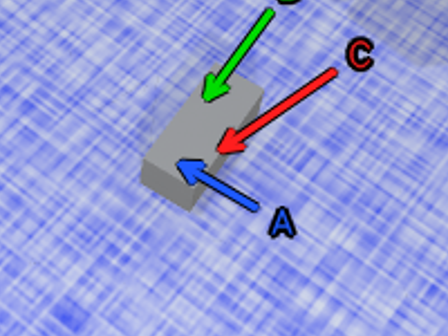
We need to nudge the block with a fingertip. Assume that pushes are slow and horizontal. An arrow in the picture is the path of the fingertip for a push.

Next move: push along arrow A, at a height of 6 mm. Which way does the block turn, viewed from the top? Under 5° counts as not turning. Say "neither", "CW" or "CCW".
CW
